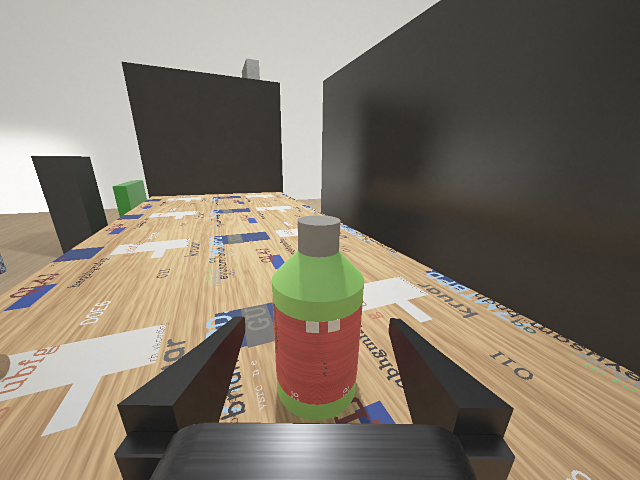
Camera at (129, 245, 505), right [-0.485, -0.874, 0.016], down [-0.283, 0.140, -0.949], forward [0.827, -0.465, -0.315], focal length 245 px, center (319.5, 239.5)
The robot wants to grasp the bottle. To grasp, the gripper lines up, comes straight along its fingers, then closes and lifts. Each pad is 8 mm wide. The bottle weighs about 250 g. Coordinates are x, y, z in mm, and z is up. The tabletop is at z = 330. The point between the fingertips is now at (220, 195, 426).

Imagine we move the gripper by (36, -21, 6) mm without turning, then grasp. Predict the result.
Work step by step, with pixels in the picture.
Open fingertips: (263, 276) and (374, 277)
Their height above the table: 102 mm
Way in: clear.
The fingers overlap it by 20 mm from their tips.
They meet a corner or a slope.
That's too steep for friction to hold.
Answer: It slips out of the fingers as they lift.

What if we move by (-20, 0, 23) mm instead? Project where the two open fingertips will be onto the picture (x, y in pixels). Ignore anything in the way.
(251, 303) and (428, 305)

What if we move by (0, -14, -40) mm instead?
(274, 373) and (399, 374)

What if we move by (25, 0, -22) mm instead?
(238, 329) and (356, 331)

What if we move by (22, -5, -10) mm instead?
(246, 313) and (367, 314)

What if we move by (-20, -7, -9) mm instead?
(272, 359) and (429, 360)

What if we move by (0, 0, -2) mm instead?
(245, 325) and (388, 327)

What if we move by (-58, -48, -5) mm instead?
(398, 378) and (577, 380)
